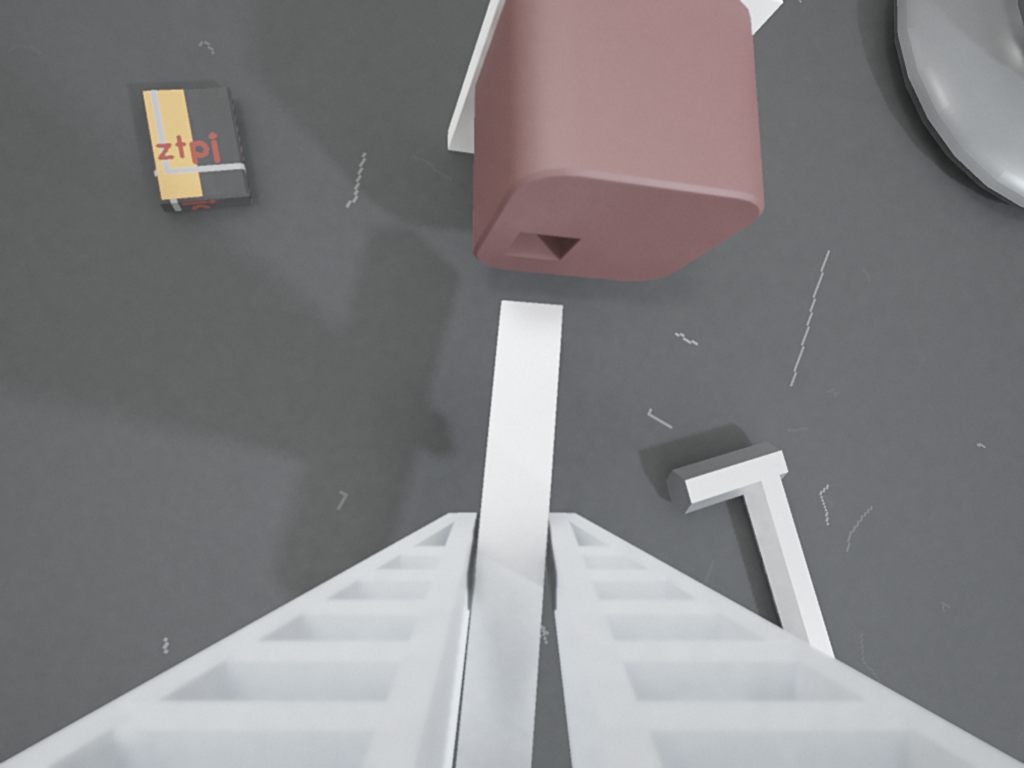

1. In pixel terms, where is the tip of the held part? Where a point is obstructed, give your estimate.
(531, 315)
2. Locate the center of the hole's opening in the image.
(541, 247)
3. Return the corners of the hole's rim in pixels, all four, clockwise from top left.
(520, 231), (581, 238), (559, 260), (503, 255)
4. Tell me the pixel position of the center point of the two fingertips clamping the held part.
(512, 528)
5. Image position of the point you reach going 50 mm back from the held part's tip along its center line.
(507, 595)
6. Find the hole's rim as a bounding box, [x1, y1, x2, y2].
[503, 231, 581, 260]
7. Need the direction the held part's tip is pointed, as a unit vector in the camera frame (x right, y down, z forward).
[0.09, -0.95, 0.29]
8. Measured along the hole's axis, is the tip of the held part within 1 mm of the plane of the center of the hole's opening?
no
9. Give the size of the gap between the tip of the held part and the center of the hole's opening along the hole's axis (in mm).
11 mm
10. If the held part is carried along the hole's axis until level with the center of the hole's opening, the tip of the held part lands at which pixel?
(530, 261)
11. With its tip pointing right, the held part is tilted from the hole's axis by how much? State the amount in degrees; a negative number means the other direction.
5
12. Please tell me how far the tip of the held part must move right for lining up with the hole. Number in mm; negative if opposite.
2
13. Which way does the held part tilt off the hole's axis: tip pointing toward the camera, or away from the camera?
away
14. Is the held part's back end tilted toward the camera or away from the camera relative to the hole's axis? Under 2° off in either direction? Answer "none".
toward
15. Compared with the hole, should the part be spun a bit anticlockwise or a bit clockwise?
clockwise
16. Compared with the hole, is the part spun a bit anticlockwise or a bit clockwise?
anticlockwise
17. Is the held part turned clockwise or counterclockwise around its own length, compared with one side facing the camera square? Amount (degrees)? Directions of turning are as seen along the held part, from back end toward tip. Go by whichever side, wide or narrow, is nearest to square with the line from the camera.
0°
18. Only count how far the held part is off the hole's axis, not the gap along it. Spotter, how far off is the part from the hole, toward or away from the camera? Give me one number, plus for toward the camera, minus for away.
-7 mm
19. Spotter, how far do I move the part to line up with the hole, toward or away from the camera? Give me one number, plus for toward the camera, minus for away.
+7 mm
